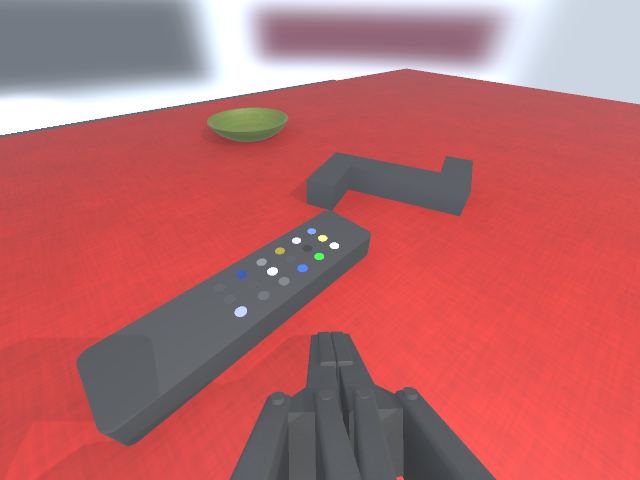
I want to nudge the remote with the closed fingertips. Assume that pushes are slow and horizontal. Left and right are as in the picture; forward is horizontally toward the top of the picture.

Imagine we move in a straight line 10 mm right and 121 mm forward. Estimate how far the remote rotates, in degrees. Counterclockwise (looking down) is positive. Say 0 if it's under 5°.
21

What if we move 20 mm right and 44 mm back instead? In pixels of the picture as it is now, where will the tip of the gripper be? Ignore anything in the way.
(382, 457)
